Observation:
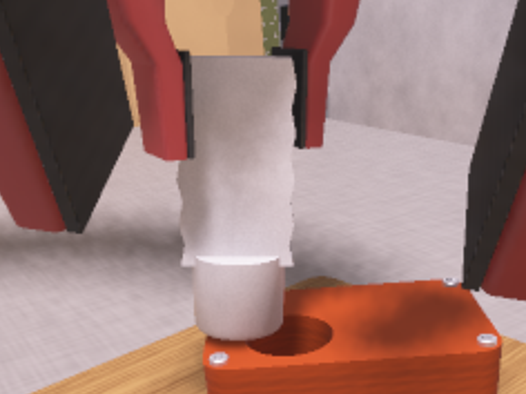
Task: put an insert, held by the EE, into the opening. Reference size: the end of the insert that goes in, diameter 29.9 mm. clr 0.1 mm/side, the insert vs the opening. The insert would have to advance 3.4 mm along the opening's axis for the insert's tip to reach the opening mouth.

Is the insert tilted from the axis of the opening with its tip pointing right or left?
Left
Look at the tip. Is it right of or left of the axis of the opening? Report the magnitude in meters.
Left, 0.0162 m
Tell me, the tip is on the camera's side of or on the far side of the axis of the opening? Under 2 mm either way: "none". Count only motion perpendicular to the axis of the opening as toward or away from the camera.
Far side
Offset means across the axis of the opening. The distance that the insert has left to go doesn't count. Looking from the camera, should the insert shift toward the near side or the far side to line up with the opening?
Near side
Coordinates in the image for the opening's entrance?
(288, 334)
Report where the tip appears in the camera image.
(239, 322)
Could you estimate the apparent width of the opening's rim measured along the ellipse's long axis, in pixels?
90 px
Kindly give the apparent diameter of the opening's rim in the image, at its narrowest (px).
41 px
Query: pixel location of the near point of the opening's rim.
(292, 355)
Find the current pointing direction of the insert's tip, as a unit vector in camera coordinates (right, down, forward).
[-0.01, 0.90, 0.44]
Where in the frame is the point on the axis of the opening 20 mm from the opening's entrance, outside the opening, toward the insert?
(284, 279)
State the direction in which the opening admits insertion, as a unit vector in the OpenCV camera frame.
[0.07, 0.88, 0.48]
